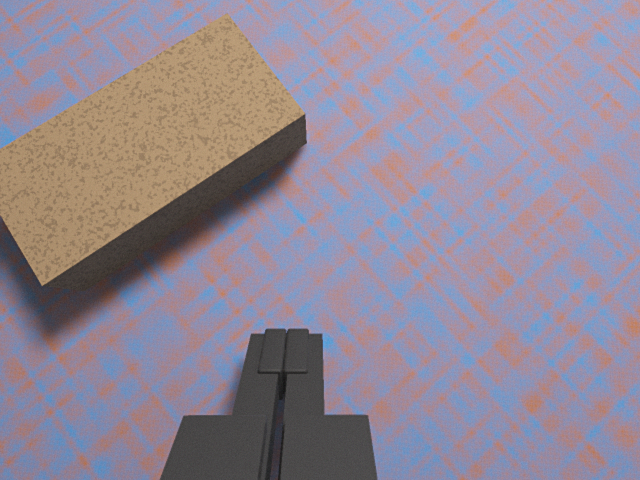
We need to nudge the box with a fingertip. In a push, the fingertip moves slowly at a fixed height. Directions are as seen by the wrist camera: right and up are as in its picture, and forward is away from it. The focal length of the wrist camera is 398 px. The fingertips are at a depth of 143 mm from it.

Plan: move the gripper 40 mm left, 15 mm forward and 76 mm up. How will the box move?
It slides, and turns counterclockwise by about 15° (seen from above).
